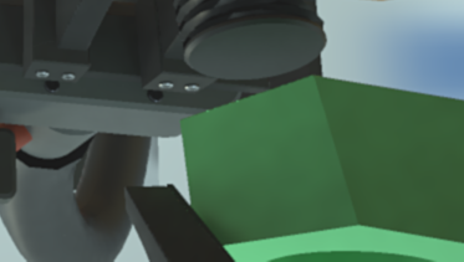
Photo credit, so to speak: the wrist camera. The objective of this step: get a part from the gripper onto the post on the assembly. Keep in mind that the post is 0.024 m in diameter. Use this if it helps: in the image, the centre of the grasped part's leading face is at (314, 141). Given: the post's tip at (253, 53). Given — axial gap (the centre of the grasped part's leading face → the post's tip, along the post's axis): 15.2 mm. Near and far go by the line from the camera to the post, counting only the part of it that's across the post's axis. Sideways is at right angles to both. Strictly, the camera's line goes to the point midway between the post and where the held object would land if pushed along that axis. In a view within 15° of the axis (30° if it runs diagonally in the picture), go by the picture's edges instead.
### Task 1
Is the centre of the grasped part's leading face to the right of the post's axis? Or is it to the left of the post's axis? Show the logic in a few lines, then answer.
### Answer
Leading end at (314, 141), post at (253, 53)
Gap along the axis ≈ 15.2 mm
Pushed straight on, it lands at (288, 58)
Its miss has a component of 32.6 px to the right
Scale that way ≈ 6.29 px/mm
Offset = 32.6 / 6.29 = 5.2 mm
Final answer: Right
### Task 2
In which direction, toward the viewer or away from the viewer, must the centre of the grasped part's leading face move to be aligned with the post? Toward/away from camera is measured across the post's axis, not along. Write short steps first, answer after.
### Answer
Leading end at (314, 141), post at (253, 53)
Gap along the axis ≈ 15.2 mm
Pushed straight on, it lands at (288, 58)
Its miss has a component of 9.9 px away from the viewer
Scale that way ≈ 2.46 px/mm
Offset = 9.9 / 2.46 = 4.0 mm
Final answer: Toward
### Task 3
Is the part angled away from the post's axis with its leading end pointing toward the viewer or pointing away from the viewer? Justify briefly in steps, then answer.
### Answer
If it were straight, the part would be seen about 72° from end-on
It's seen about 66° from end-on
Its tail end leans 72 - 66 = 6° toward the viewer, so its leading end points away from the viewer
Final answer: Away
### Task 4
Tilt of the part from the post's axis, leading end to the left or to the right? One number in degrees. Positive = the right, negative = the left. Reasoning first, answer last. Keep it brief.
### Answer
Leading end at (314, 141)
10 mm back along its center line: (331, 203)
If it were straight, that would be at (333, 205)
The difference has a component of 1.8 px to the left
At about 7.54 px/mm, that's 1.8 / 7.54 = 0.2 mm
Its tail end leans asin(0.2 / 10) = 1° that way, so its leading end points to the right
Final answer: 1
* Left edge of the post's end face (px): (190, 64)
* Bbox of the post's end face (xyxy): [188, 23, 323, 79]
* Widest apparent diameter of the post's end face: 136 px
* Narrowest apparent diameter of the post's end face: 54 px
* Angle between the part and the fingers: 50°
